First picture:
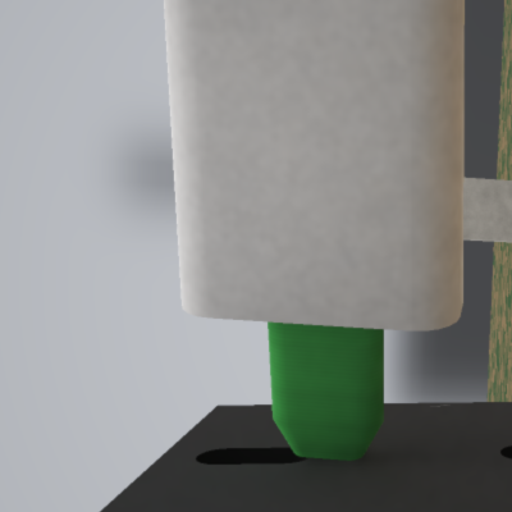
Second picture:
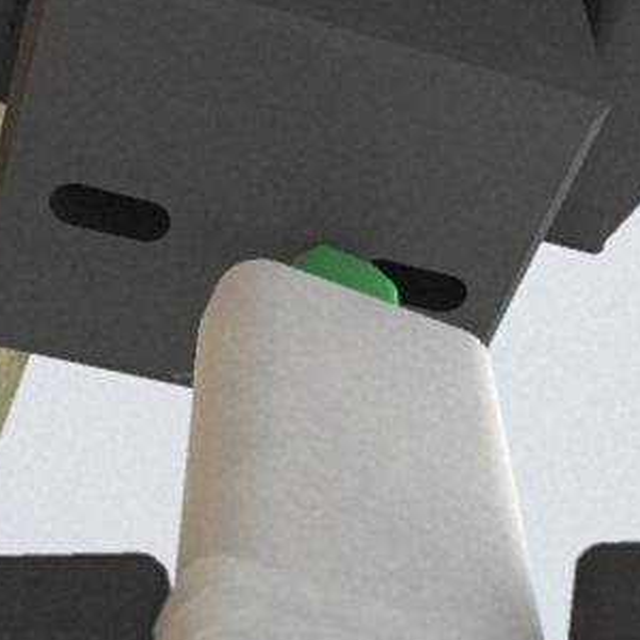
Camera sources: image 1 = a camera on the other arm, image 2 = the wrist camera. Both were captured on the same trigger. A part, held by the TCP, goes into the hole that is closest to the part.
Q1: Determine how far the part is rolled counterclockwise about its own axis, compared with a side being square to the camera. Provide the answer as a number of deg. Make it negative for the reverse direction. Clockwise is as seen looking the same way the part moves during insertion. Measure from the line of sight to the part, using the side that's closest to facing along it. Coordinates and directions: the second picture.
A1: -26
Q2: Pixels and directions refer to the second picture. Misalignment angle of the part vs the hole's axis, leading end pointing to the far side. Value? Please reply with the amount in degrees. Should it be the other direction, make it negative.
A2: +14
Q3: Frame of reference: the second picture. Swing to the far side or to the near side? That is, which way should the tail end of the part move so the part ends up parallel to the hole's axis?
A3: Far side
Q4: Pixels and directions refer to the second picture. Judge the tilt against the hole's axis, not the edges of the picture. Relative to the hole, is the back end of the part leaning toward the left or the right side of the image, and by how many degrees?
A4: Toward the right side, 3 degrees
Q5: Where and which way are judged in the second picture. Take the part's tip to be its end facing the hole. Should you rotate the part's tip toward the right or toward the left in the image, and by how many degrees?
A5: Toward the right, 3°
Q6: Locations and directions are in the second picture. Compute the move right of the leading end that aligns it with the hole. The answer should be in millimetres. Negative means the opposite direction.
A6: +5
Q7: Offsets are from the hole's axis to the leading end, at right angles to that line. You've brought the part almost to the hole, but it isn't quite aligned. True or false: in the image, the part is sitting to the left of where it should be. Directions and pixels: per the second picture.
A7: True
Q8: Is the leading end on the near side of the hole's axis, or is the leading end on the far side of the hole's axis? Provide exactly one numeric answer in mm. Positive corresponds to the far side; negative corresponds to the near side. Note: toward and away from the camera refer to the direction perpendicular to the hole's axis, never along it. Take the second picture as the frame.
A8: -3
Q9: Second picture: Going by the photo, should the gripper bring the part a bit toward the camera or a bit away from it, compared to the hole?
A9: A bit away from the camera, 3 mm.
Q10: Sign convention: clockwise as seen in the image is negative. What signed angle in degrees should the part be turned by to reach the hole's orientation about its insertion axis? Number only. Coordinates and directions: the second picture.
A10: 6
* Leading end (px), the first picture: [329, 450]
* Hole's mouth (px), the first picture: [254, 455]
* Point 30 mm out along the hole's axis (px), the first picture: [241, 63]
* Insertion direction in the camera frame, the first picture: [0.01, 1.00, 0.10]
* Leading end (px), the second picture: [341, 267]
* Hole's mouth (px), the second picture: [411, 286]
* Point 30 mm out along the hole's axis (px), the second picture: [426, 633]
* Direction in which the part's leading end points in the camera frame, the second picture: [-0.09, -0.29, 0.95]
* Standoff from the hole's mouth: 1 mm
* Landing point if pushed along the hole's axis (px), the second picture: [342, 262]
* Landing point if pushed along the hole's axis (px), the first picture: [329, 457]
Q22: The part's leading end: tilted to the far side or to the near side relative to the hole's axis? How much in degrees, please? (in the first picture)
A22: Far side, 14°
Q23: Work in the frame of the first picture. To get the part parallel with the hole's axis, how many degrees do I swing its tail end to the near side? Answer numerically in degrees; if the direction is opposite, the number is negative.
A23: -14
